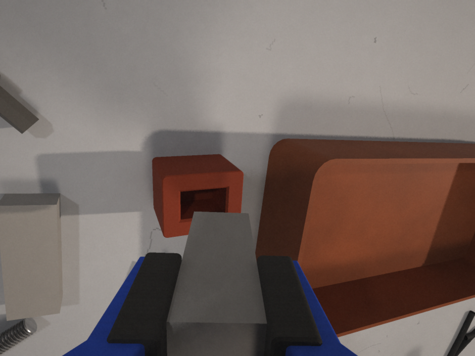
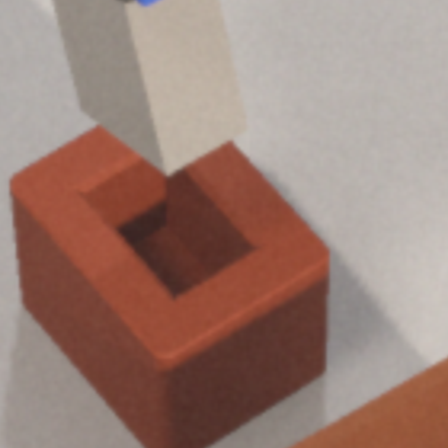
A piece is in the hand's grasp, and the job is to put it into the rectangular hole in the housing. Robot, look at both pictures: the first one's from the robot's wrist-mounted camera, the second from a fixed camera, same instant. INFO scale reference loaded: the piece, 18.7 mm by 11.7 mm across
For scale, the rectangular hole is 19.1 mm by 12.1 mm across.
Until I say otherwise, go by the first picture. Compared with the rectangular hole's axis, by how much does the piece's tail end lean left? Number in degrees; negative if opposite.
20
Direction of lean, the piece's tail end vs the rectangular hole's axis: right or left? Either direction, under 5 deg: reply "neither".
left
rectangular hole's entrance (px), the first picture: (204, 204)
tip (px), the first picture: (220, 227)
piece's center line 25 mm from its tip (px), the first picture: (219, 269)
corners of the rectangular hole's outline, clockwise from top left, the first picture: (180, 192), (227, 188), (225, 214), (181, 220)
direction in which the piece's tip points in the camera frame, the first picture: [-0.03, -0.30, 0.95]
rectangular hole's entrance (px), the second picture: (168, 216)
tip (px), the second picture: (164, 120)
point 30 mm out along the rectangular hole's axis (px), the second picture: (163, 67)
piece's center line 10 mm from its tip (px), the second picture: (147, 50)
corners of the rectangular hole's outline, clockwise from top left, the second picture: (83, 189), (163, 141), (254, 244), (174, 293)
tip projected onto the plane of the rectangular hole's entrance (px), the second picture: (167, 217)
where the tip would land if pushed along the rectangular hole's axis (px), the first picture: (204, 204)
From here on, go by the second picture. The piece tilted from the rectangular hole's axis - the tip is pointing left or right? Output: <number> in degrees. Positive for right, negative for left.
10
